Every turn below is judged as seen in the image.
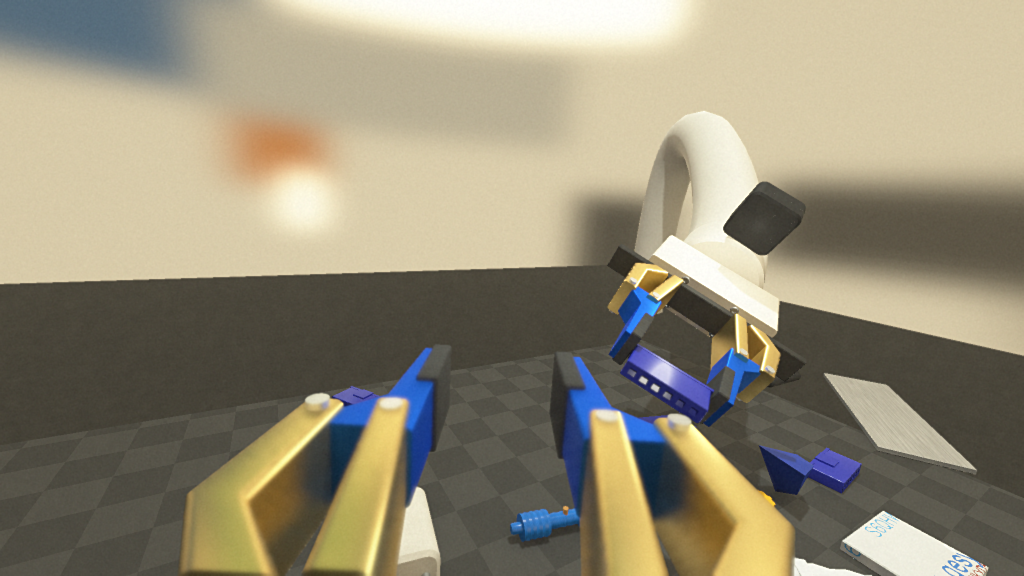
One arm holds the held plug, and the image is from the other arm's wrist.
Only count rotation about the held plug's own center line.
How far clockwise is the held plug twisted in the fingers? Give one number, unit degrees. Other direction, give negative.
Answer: -4.5
